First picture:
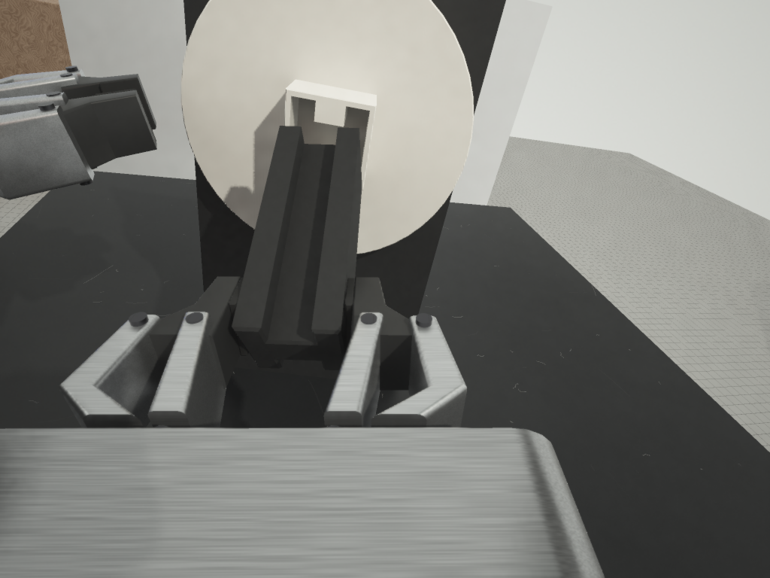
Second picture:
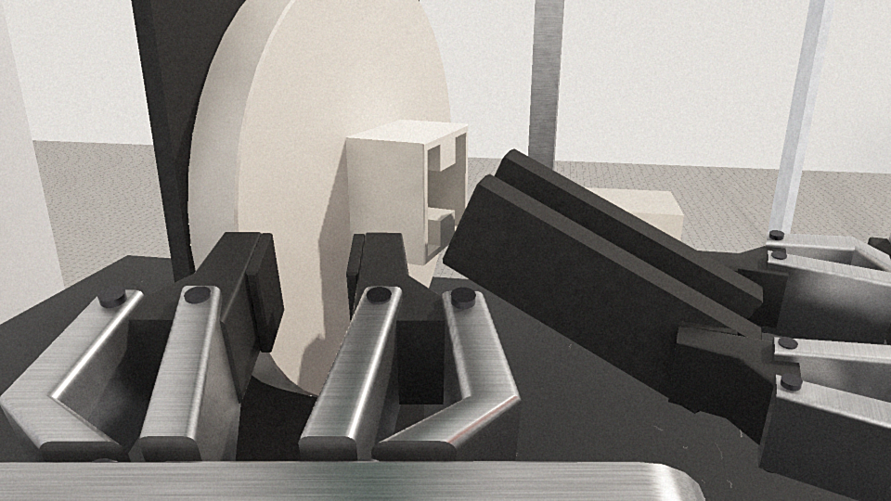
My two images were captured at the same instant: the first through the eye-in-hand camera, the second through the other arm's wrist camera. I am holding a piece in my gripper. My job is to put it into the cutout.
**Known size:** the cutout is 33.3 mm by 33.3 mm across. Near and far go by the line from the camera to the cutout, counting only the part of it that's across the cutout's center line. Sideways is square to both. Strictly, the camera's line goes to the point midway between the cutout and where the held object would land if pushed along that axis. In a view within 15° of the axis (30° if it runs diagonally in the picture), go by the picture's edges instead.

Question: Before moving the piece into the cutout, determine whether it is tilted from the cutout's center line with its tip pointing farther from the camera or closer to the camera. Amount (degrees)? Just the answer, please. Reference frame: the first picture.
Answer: Closer, 24°

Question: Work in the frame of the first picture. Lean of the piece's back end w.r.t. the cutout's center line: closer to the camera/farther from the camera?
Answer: Farther

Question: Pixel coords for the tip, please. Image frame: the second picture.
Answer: (476, 203)

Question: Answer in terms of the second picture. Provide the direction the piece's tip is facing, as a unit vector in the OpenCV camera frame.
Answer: [-0.85, -0.51, 0.14]

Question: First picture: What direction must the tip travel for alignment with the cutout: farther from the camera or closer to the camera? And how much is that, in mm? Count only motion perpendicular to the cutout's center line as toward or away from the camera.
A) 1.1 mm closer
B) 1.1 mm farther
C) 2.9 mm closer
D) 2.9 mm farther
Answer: C

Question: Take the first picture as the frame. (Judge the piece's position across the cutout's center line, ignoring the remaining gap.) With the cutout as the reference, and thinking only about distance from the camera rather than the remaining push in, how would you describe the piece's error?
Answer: Further from the camera than the target

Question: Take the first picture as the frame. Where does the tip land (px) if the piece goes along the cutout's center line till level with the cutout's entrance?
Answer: (326, 150)

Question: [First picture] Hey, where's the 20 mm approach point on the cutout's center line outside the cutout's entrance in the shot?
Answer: (322, 156)

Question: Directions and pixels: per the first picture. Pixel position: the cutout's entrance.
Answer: (326, 143)

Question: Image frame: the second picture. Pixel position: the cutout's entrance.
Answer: (447, 191)

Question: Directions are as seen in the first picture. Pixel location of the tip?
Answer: (324, 156)

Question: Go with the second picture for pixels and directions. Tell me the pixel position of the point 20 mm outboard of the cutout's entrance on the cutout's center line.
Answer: (506, 197)

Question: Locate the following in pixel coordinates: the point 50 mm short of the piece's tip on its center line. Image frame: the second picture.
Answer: (614, 283)

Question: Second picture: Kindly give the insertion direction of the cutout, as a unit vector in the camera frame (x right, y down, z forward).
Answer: [-0.93, -0.13, 0.35]

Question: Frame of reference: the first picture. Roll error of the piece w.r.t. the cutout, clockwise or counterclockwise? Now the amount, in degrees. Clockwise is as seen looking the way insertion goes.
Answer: Counterclockwise, 9°

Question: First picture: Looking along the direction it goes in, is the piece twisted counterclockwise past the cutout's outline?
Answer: Yes.

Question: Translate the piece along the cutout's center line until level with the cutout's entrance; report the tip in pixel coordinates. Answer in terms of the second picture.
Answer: (448, 200)

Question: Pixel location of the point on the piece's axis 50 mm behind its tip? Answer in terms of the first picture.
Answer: (310, 251)

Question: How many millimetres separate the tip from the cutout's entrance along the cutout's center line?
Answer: 9.9 mm

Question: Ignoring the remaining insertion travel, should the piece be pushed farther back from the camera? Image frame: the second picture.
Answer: No.

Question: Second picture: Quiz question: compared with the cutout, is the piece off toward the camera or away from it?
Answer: Away from it
